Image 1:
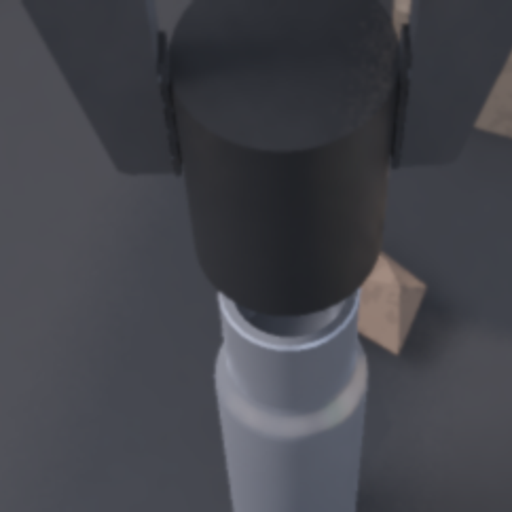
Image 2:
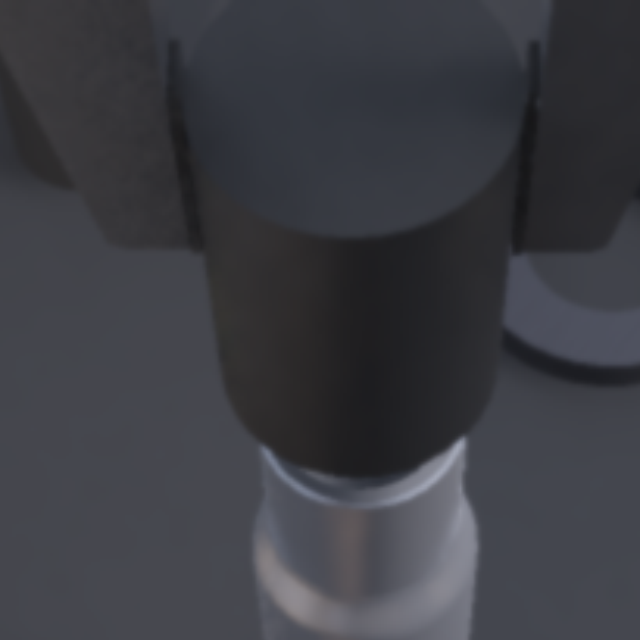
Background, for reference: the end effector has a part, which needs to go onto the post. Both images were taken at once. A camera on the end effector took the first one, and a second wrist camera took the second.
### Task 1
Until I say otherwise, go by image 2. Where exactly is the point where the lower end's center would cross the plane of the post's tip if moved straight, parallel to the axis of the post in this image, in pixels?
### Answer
(361, 423)

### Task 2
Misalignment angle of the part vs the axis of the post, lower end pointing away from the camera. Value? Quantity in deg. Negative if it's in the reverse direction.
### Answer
0

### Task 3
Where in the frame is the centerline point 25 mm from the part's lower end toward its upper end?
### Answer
(354, 140)

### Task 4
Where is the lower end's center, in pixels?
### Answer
(359, 358)

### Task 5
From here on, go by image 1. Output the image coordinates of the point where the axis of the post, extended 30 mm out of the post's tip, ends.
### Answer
(285, 124)

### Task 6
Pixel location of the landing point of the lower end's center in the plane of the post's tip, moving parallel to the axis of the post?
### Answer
(289, 279)

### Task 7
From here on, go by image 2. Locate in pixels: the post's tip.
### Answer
(361, 414)

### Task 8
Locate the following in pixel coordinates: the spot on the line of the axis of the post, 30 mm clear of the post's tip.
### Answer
(356, 174)

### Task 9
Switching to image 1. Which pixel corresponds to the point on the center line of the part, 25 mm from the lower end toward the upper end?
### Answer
(284, 86)

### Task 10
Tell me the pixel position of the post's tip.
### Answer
(289, 286)

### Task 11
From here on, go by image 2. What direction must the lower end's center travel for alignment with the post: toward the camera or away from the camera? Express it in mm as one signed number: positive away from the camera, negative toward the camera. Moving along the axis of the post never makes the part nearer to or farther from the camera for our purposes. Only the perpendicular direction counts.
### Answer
0.9

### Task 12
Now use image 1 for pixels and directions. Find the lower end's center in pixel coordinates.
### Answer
(288, 235)
